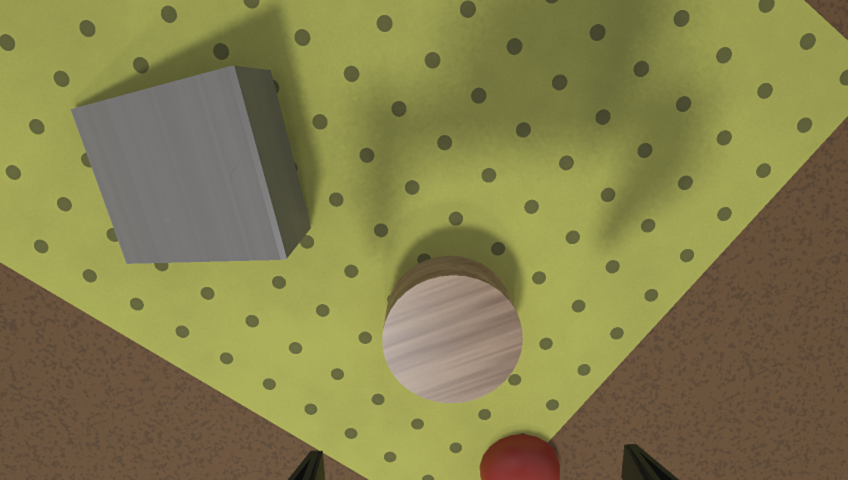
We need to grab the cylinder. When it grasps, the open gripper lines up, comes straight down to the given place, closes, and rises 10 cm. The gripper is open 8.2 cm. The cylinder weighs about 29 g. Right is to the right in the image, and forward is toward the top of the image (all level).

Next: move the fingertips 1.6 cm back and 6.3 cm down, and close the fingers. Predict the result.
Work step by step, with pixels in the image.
Open fingertips: [353, 393] and [559, 388]
Their height above the table: 1.4 cm
Way in: clear.
The fingers overlap it by 0.9 cm from their tips.
They meet a corner or a slope.
That's too steep for friction to hold.
Answer: It slips out as the fingers close.
